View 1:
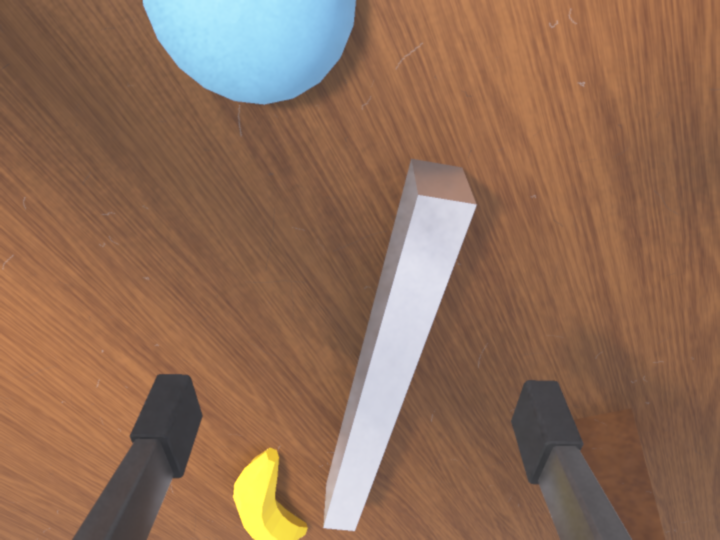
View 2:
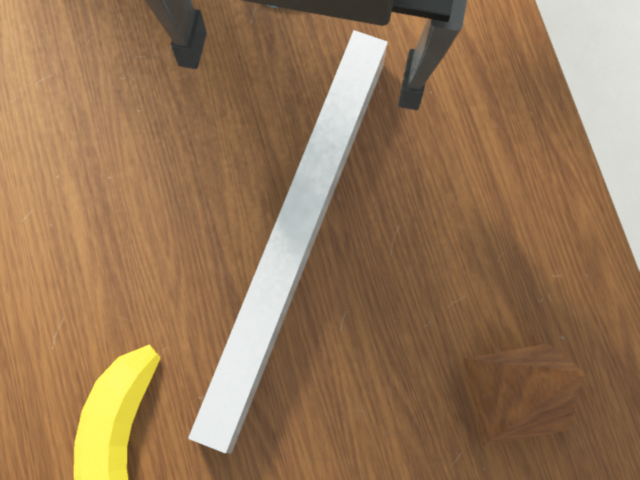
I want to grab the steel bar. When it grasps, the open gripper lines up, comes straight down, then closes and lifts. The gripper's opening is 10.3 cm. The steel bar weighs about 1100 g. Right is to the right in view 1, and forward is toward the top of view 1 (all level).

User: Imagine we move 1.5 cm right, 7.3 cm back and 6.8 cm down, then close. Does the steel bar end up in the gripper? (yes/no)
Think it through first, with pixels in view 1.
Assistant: Open fingertips: (290, 379) and (484, 382)
Their height above the table: 0.6 cm
Way in: clear.
The fingers overlap it by 2.3 cm from their tips.
Width at the pads: 2.2 cm
Once gripped, the pads press on it about 5° from head-on.
Weight: about 1100 g
Center of mass: (375, 391), 0.2 cm horizontally from the middle of where it's gripped
The pads can hold that.
Answer: yes
